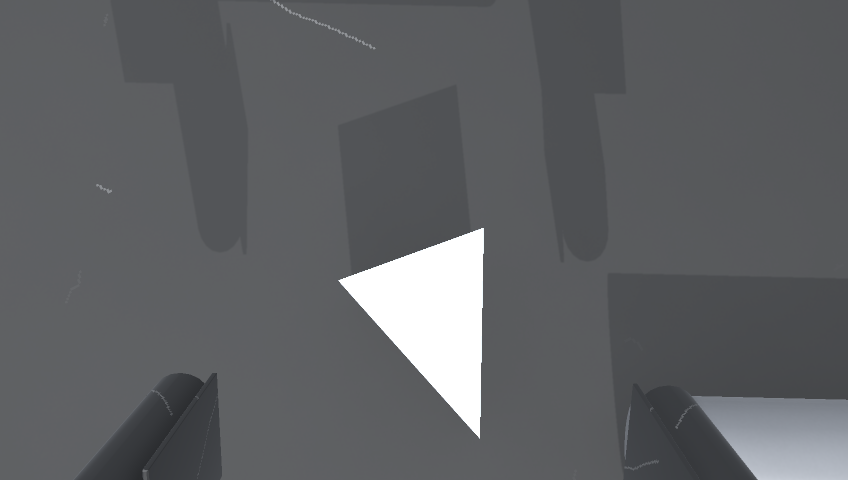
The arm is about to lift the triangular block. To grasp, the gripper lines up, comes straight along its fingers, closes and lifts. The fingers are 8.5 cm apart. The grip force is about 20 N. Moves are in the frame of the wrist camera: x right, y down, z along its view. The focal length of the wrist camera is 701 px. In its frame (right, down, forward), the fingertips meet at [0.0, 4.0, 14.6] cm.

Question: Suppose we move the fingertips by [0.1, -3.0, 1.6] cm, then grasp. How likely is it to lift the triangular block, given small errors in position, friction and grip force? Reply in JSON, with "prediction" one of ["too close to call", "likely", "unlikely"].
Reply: {"prediction": "too close to call"}
